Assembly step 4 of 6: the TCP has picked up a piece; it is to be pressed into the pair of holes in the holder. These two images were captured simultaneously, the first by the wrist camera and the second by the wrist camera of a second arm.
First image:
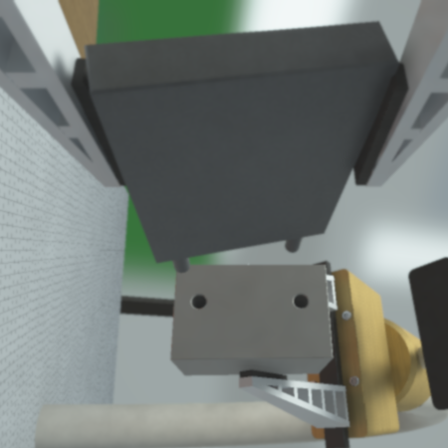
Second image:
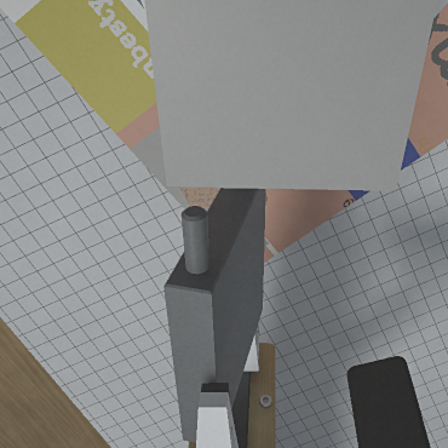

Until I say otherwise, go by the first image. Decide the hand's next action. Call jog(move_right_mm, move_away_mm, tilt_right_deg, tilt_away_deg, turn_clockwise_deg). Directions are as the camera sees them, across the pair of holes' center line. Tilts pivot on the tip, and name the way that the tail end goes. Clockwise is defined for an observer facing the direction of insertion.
jog(3.3, -8.9, -3, 0, 13)
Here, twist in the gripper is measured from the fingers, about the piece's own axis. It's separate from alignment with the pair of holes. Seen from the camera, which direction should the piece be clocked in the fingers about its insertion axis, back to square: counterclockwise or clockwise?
clockwise
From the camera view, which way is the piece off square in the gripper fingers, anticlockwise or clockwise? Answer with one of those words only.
anticlockwise
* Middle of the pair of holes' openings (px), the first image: (250, 301)
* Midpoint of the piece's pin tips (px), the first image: (238, 256)
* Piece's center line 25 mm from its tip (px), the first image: (240, 210)
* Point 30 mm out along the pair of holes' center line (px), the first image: (250, 262)
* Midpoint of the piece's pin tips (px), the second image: (222, 165)
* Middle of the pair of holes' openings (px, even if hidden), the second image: (264, 107)
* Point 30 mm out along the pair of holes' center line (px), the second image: (262, 227)
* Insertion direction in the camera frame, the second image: [0.06, -0.82, -0.57]
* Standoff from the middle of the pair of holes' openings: 16 mm
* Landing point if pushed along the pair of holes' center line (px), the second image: (219, 97)
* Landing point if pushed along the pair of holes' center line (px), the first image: (239, 277)
